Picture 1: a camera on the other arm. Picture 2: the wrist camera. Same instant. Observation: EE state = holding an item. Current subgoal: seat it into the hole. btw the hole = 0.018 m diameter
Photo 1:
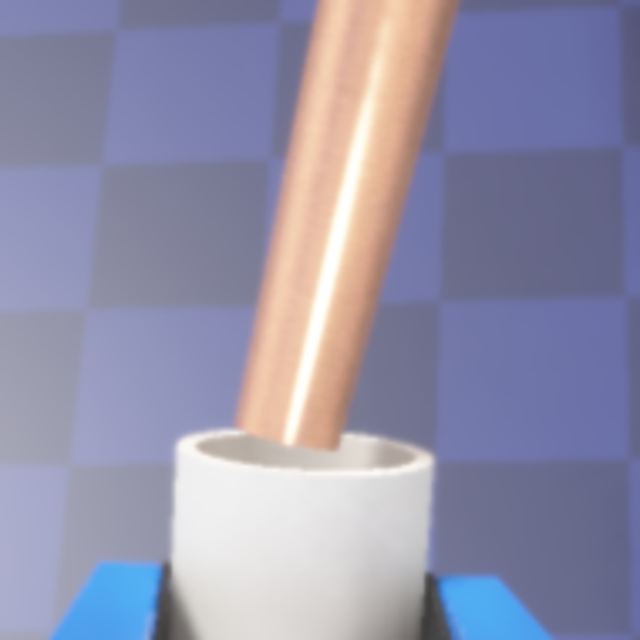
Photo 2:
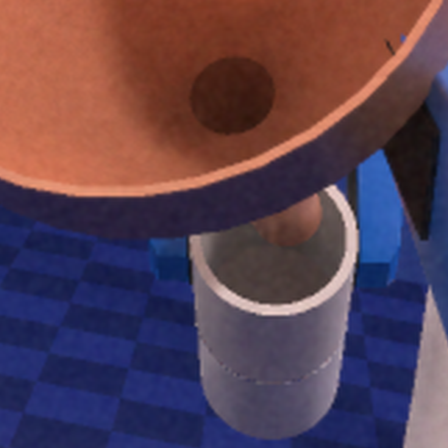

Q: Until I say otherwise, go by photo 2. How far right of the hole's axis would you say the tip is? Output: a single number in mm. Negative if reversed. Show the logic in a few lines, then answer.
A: Tip at [286, 213], hole at [273, 235]
Gap along the axis ≈ 1.4 mm
Pushed straight in, it lands at [286, 218]
Its miss has a component of 12.8 px right
Scale that way ≈ 8.17 px/mm
Offset = 12.8 / 8.17 = 1.6 mm
=> 1.6
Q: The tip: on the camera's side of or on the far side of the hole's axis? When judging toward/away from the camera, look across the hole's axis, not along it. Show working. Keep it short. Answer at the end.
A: Photo 2: tip at [286, 213], hole at [273, 235]
Photo 1: tip at [286, 437], hole at [305, 451]
Let g be the gap along the axis, d the offset away from photo 2's camera, and s the offset to the right in photo 2
s ≈ 1.6 mm
In photo 2 it looks 2.8 mm out along the axis: 0.38 g + 0.93 d - 0.01 s = 2.8
In photo 1 it looks 1.0 mm out along the axis: 0.99 g - 0.17 d = 1.0
Solving: g = 1.4 mm, d = 2.4 mm
=> Far side
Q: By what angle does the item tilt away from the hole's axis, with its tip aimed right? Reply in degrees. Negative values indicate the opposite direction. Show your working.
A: Tip at [286, 213]
50 mm back along its center line: [207, 40]
If it were straight, that would be at [295, 14]
The difference has a component of 87.6 px left
At about 10.27 px/mm, that's 87.6 / 10.27 = 8.5 mm
Its tail end leans asin(8.5 / 50) = 10° that way, so its tip points right
=> 10
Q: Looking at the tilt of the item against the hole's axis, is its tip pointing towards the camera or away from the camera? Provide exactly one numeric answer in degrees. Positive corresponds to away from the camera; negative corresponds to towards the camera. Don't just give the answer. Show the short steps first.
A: Tip at [286, 213]
50 mm back along its center line: [207, 40]
If it were straight, that would be at [295, 14]
The difference has a component of 25.9 px towards the camera
At about 8.85 px/mm, that's 25.9 / 8.85 = 2.9 mm
Its tail end leans asin(2.9 / 50) = 3° that way, so its tip points away from the camera
=> 3
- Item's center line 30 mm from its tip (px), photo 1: [375, 57]
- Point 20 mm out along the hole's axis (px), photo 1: [320, 199]
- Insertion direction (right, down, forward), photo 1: [-0.04, 0.97, 0.23]
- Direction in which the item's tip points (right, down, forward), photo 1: [-0.22, 0.96, 0.18]
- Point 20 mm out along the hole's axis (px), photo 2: [275, 169]
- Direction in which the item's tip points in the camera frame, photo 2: [0.28, 0.46, 0.84]
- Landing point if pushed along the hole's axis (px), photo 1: [285, 455]
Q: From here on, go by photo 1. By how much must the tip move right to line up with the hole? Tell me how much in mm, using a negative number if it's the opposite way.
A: 1.6
